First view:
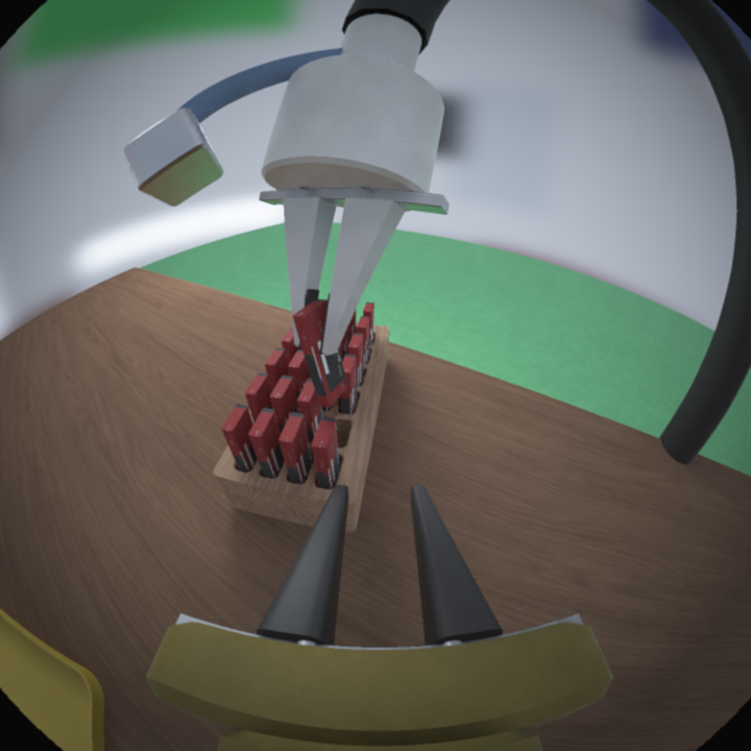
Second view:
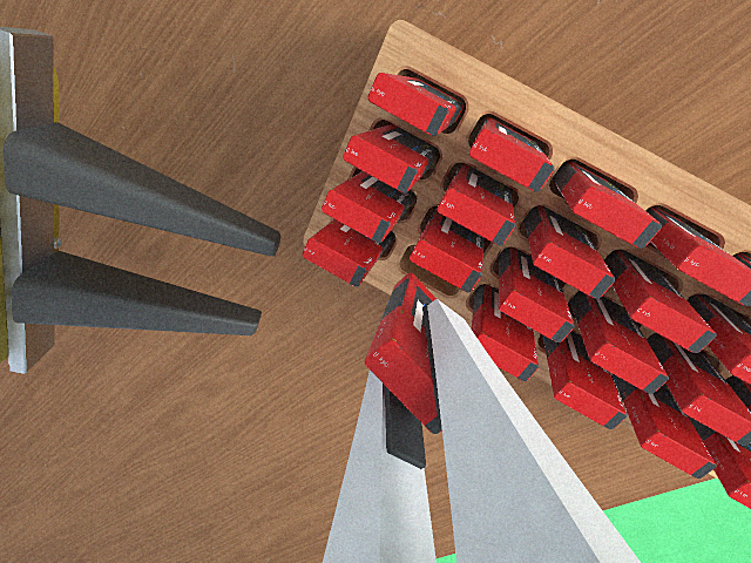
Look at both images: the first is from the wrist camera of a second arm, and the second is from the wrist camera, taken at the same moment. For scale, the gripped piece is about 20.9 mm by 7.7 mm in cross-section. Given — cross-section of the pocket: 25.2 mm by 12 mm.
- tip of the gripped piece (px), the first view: [334, 395]
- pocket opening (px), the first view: [339, 431]
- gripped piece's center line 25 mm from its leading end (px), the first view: [323, 358]
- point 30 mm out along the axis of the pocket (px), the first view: [337, 396]
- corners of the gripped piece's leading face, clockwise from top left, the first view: [338, 383], [349, 385], [330, 407], [319, 405]
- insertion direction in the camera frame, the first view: [-0.04, 0.81, 0.58]
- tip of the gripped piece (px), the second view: [424, 302]
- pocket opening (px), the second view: [432, 271]
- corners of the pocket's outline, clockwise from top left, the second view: [410, 242], [469, 275], [453, 299], [396, 267]
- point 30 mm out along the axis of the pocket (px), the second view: [419, 307]
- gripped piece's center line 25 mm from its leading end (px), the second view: [420, 332]
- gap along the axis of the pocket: 30 mm
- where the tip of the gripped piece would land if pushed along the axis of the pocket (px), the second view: [436, 268]
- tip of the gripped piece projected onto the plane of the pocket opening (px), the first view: [337, 430]
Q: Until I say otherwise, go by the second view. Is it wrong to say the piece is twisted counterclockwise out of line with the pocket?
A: Yes
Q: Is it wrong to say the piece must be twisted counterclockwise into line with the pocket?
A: No
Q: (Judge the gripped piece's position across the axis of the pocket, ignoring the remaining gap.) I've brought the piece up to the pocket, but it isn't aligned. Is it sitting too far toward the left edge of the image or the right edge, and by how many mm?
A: The right edge, 1 mm
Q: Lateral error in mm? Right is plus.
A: 1 mm
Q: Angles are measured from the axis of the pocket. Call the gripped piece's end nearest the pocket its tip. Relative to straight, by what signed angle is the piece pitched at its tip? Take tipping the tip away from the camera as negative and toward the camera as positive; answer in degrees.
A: -10°
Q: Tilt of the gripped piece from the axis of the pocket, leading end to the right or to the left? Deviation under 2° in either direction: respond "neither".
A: left
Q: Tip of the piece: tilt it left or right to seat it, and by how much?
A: Right by 3°
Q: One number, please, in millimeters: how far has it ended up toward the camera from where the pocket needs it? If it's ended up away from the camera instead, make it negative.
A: +2 mm
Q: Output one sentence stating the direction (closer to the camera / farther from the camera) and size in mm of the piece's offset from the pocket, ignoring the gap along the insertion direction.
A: The piece is 2 mm closer to the camera.
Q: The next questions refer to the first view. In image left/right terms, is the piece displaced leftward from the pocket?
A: Yes
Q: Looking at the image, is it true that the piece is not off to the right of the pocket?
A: Yes
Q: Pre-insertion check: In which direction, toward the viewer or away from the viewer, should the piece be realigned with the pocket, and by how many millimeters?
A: Toward the viewer, 1 mm
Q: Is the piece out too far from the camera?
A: Yes
